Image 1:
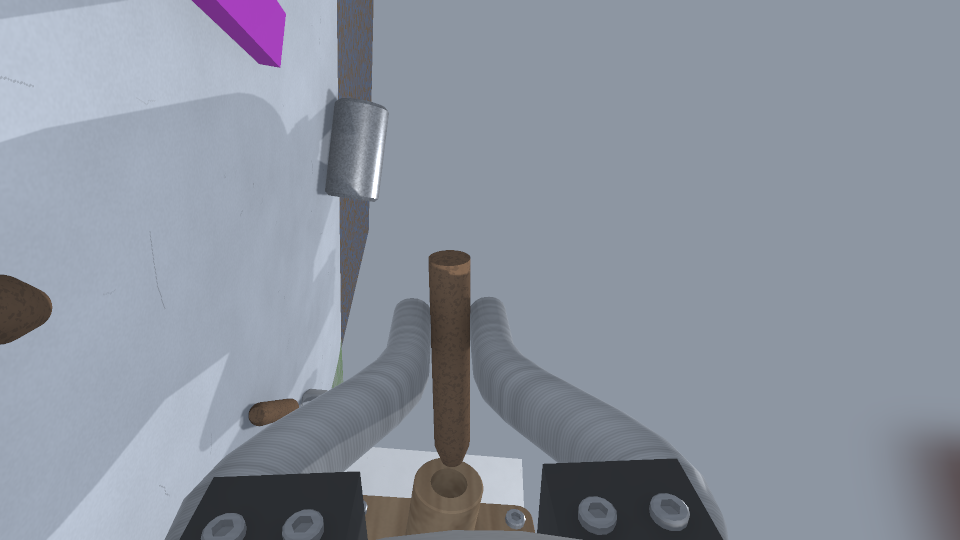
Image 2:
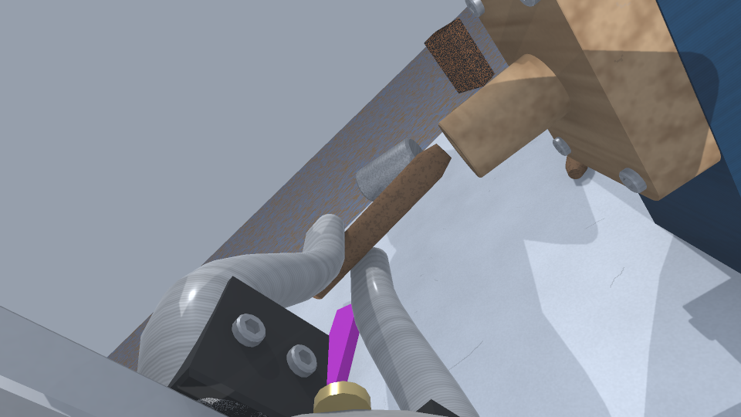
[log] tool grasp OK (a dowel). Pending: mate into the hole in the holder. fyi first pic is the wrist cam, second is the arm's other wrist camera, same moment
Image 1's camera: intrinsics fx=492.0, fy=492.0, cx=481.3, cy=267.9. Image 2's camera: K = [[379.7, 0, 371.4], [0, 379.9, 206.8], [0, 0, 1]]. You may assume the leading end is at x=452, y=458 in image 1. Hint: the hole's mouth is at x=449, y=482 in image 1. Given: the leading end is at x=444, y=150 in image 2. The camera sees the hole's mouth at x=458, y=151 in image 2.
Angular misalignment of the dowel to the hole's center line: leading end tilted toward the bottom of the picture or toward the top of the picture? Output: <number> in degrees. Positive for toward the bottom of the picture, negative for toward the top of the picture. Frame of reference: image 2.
-9

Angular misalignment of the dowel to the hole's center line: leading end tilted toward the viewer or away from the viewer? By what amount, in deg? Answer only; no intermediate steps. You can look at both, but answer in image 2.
Toward, 3°

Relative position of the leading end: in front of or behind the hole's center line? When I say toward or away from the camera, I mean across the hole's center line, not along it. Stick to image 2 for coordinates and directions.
Behind
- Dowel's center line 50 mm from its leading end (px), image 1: x=449, y=276
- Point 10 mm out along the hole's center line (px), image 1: x=455, y=451
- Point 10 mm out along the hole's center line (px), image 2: x=425, y=176
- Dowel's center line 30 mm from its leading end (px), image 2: x=367, y=230
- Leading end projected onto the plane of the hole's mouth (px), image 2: x=452, y=144
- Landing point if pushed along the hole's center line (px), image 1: x=450, y=466

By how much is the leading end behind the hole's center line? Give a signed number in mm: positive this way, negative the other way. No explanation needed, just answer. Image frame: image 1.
5.2

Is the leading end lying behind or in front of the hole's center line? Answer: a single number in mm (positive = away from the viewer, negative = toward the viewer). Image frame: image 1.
5.2
